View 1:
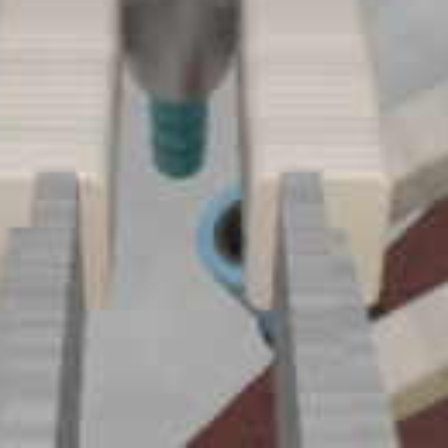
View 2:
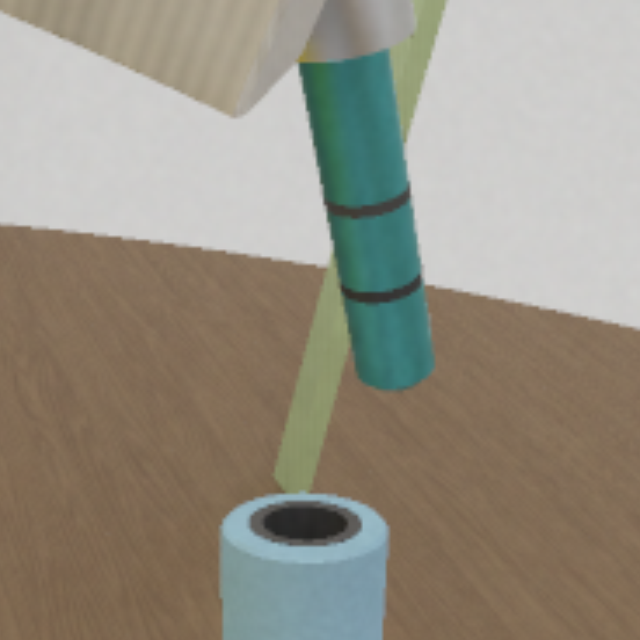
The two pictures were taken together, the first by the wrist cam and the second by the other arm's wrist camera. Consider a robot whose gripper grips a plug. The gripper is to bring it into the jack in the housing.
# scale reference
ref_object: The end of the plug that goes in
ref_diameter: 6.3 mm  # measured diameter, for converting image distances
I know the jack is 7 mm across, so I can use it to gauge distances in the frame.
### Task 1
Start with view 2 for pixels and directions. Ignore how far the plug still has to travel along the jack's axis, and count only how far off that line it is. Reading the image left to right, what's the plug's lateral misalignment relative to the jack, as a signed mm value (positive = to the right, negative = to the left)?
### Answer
+7 mm
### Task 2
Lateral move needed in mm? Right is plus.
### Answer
-7 mm
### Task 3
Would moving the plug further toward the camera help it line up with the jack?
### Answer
Yes
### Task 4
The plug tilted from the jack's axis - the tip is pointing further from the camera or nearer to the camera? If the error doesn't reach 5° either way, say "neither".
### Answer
Further
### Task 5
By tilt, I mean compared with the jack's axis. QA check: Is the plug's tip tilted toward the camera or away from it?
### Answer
The tip is tilted 16° away from the camera.
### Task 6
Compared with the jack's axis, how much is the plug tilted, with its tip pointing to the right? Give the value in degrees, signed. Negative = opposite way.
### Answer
11
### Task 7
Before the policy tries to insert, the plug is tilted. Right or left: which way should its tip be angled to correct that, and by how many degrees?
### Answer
Left, 11 degrees
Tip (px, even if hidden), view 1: (178, 155)
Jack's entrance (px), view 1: (249, 231)
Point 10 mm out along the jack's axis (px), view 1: (225, 201)
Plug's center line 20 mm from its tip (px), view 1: (178, 91)
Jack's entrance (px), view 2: (305, 523)
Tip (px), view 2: (396, 376)
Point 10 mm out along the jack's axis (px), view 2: (308, 409)
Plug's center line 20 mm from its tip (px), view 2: (360, 156)
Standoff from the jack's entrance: 12 mm
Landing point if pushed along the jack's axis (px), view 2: (388, 513)
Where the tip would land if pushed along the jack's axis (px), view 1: (210, 194)
